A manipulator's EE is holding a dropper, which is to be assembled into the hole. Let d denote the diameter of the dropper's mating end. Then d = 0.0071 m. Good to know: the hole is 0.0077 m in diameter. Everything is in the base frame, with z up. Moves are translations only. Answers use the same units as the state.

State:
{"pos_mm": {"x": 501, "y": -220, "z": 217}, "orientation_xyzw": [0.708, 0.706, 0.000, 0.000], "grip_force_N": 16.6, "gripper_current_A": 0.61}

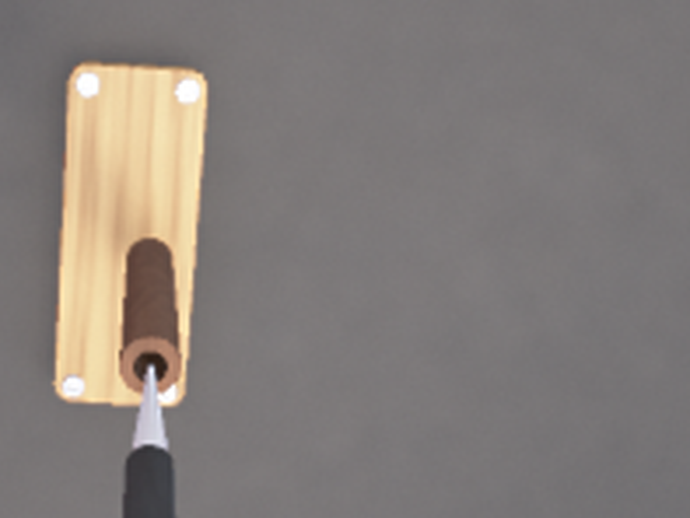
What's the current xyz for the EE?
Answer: {"x": 501, "y": -220, "z": 217}
